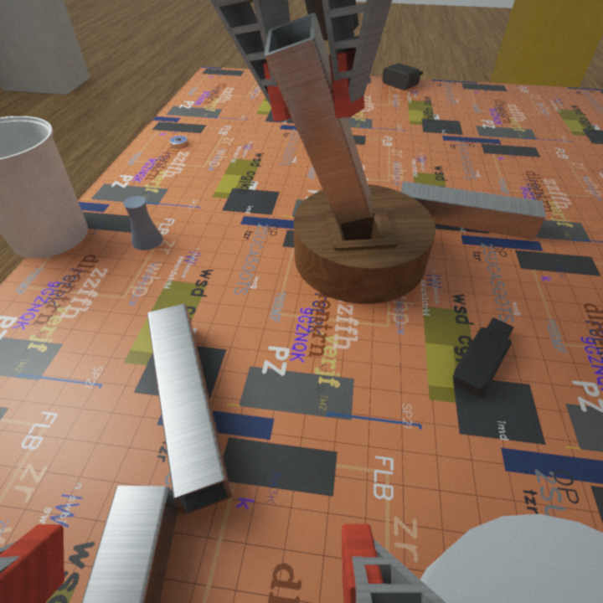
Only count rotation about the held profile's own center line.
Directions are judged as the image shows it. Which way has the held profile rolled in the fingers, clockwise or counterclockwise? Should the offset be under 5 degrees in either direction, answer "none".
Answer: Counterclockwise

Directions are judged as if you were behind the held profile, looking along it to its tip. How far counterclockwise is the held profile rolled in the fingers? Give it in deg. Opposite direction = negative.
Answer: 21

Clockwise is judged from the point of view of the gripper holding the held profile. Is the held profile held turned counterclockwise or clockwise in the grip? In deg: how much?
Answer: Counterclockwise, 21 degrees
